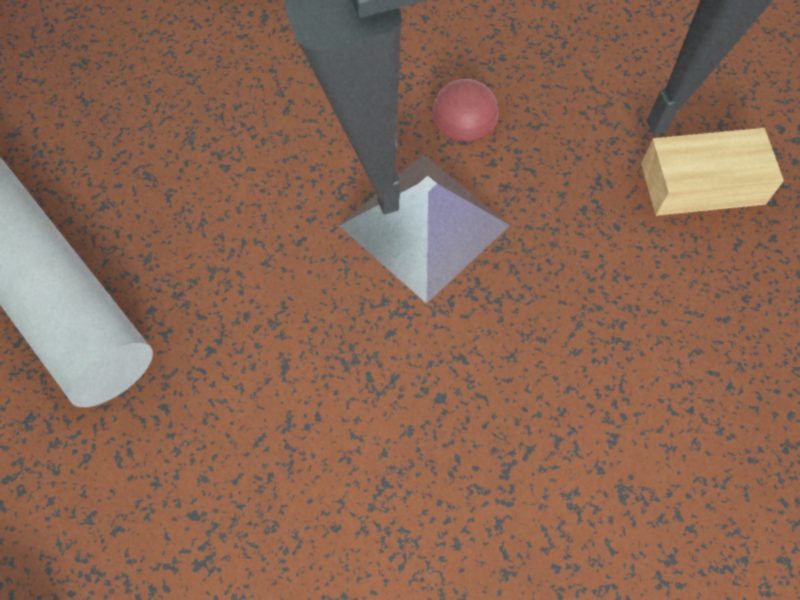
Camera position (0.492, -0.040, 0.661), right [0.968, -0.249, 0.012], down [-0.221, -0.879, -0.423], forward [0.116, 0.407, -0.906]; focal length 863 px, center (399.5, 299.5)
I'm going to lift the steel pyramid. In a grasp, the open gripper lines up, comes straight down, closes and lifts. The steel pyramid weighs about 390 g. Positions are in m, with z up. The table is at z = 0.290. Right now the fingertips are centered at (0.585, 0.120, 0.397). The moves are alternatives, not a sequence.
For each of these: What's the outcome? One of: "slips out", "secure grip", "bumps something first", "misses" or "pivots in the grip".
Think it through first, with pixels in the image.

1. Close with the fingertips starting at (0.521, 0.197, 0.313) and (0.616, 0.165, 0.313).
Open fingertips: (326, 158) and (533, 172)
Their height above the table: 0.023 m
Way in: clear.
The fingers overlap it by 0.001 m from their tips.
They meet a corner or a slope.
That's too steep for friction to hold.
Answer: slips out

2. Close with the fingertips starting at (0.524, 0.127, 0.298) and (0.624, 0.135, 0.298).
Open fingertips: (367, 299) and (564, 238)
Their height above the table: 0.008 m
Way in: clear.
The fingers overlap it by 0.002 m from their tips.
They meet a corner or a slope.
That's too steep for friction to hold.
Answer: slips out
